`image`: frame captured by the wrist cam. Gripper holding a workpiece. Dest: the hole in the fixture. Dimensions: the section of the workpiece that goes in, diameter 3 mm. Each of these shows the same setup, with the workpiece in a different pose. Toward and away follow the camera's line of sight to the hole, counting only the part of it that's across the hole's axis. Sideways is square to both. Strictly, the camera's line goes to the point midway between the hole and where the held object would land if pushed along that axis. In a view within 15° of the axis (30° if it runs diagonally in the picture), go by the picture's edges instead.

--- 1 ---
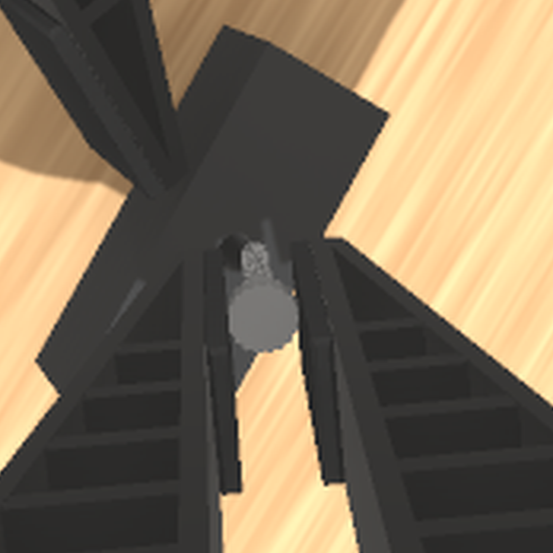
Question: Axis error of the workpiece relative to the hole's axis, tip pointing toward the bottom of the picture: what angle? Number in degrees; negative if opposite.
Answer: -2.3
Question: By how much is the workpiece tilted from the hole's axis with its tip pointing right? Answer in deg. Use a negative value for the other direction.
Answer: 19.2
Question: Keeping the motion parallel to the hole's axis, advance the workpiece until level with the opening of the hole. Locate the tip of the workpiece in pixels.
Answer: x=245, y=247

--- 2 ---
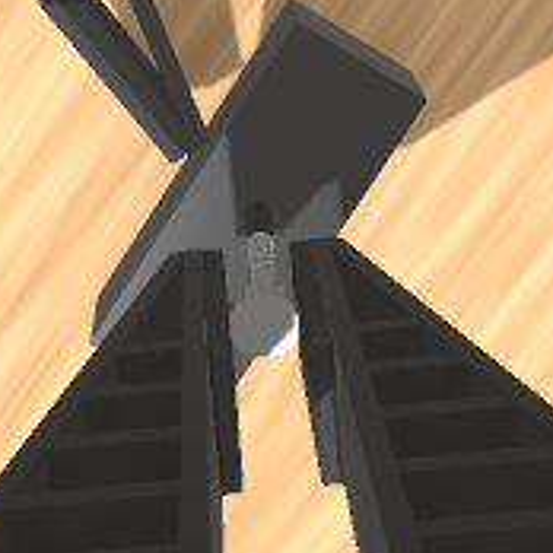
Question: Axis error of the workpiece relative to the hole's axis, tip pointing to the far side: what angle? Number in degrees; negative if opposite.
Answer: -4.0
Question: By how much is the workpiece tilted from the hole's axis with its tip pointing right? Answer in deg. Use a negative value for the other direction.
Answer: 1.7
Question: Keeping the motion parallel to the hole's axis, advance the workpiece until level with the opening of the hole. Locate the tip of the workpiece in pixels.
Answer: x=257, y=218

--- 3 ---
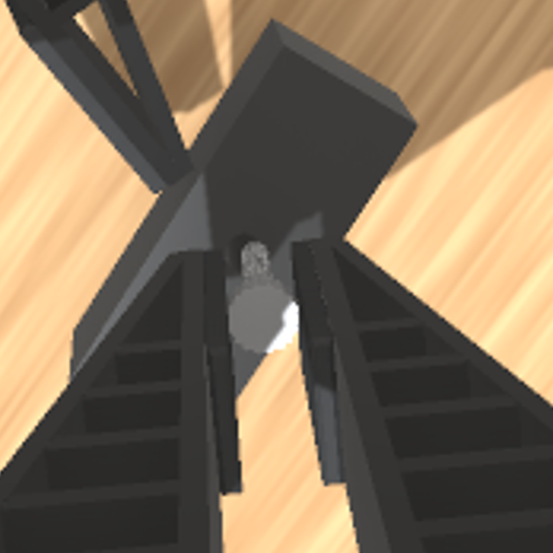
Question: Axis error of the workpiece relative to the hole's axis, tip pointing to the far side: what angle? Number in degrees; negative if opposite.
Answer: 1.9
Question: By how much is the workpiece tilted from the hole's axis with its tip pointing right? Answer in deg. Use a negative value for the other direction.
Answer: 1.7
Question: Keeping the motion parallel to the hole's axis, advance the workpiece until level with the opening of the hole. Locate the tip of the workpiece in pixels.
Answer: x=253, y=249

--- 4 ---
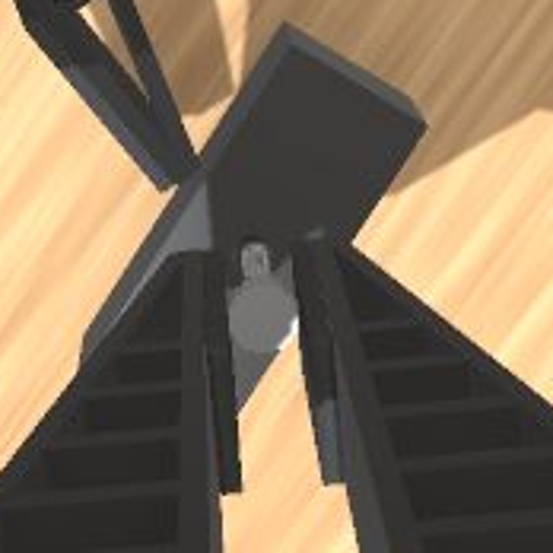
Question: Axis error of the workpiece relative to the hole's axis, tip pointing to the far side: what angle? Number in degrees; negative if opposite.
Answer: -0.1
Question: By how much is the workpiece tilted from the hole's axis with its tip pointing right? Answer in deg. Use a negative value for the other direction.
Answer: 0.0
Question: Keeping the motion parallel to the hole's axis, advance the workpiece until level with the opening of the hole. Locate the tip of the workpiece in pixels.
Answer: x=254, y=254

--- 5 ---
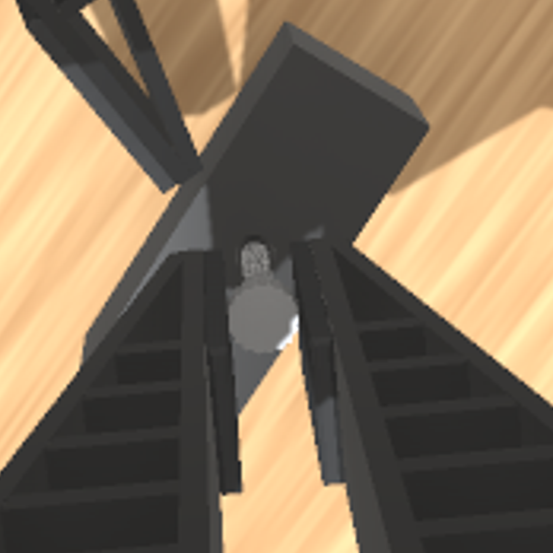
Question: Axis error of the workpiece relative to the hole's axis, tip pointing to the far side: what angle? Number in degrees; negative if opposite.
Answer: 0.0
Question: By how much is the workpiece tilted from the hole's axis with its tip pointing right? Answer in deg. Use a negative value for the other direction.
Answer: 0.0
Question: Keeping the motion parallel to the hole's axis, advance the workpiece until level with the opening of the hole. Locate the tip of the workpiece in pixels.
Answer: x=254, y=254

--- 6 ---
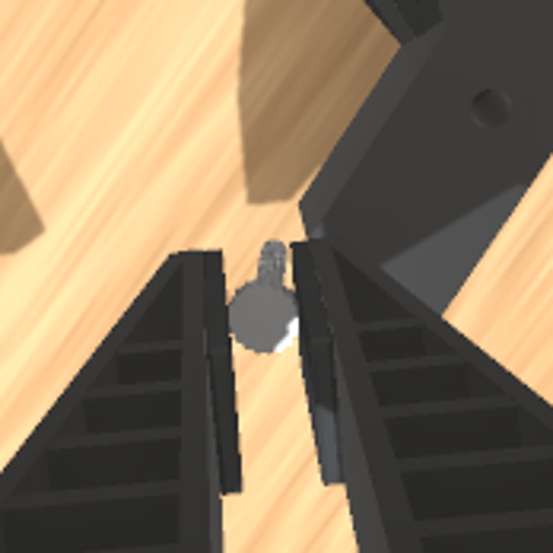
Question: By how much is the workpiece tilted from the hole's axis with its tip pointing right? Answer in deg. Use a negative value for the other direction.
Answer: 6.5
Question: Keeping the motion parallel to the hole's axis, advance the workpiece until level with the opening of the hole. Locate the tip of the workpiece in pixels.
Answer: x=273, y=248

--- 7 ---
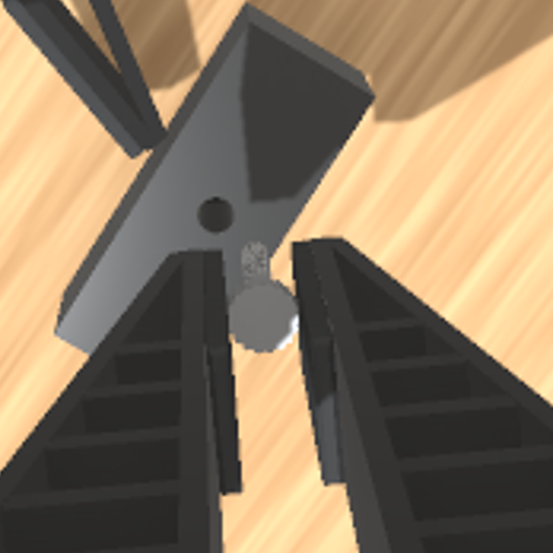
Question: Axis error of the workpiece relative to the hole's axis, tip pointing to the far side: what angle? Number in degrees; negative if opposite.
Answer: 0.0
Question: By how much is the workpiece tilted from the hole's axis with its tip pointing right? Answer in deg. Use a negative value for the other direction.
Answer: 0.0
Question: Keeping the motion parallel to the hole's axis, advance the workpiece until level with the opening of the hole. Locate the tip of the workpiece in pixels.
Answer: x=249, y=211

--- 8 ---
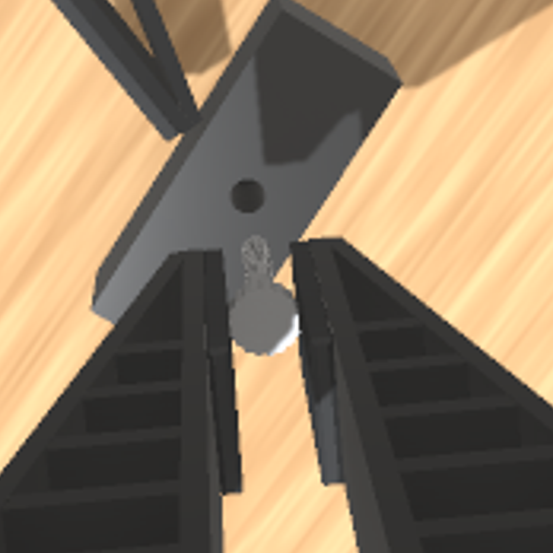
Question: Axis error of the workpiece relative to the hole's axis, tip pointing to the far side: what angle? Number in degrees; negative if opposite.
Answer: -2.6
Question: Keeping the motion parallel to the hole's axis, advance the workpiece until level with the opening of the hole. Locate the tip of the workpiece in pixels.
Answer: x=247, y=187
